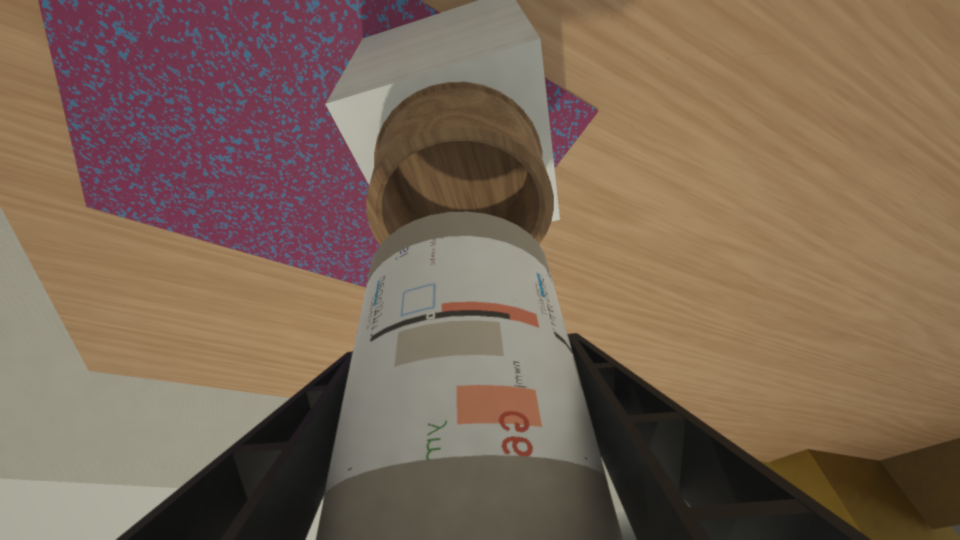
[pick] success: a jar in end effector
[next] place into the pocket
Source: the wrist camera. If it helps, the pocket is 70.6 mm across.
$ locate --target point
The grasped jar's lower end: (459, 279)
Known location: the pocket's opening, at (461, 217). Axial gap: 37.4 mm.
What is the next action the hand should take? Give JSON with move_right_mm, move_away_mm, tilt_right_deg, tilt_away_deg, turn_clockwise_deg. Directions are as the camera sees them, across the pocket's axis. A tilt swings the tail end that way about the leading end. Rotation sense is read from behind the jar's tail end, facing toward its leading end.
{"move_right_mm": 1.6, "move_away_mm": 0.0, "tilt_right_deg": 0, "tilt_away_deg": 0, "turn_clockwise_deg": 0}
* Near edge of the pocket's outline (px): (458, 143)
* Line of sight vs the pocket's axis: 37.5 degrees
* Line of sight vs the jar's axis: 47.0 degrees
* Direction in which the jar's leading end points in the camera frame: [-0.05, -0.72, 0.69]
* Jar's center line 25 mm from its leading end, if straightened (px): (461, 335)
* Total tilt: 0.1 degrees
